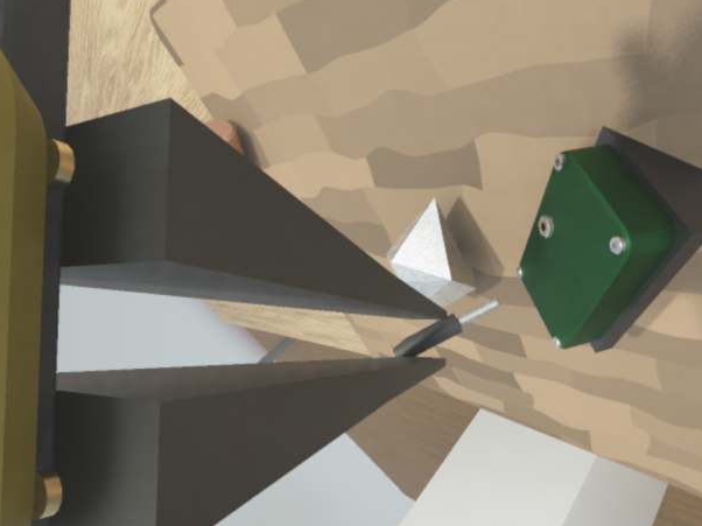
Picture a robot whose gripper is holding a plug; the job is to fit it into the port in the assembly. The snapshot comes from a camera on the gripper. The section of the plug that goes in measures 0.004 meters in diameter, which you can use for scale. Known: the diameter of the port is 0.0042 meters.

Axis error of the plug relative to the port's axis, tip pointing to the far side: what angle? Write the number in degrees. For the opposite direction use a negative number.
-16
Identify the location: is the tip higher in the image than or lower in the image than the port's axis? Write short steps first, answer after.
Tip at (498, 301), port at (543, 226)
Gap along the axis ≈ 37.4 mm
Pushed straight in, it lands at (581, 281)
Its miss has a component of 61.5 px toward the bottom of the picture
Scale that way ≈ 2.3 px/mm
Offset = 61.5 / 2.3 = 26.7 mm
Final answer: lower
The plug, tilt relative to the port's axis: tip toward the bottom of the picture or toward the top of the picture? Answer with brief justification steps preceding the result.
Tip at (498, 301)
30 mm back along its center line: (431, 336)
If it were straight, that would be at (426, 318)
The difference has a component of 20.6 px toward the bottom of the picture
At about 2.55 px/mm, that's 20.6 / 2.55 = 8.1 mm
Its back end leans asin(8.1 / 30) = 16° that way, so its tip points toward the top of the picture
Final answer: up
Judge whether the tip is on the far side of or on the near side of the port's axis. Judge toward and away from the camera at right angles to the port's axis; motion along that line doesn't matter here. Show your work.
Tip at (498, 301), port at (543, 226)
Gap along the axis ≈ 37.4 mm
Pushed straight in, it lands at (581, 281)
Its miss has a component of 28.2 px to the near side
Scale that way ≈ 1.21 px/mm
Offset = 28.2 / 1.21 = 23.3 mm
Final answer: near side
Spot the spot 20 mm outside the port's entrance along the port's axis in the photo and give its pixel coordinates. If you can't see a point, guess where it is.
(503, 234)
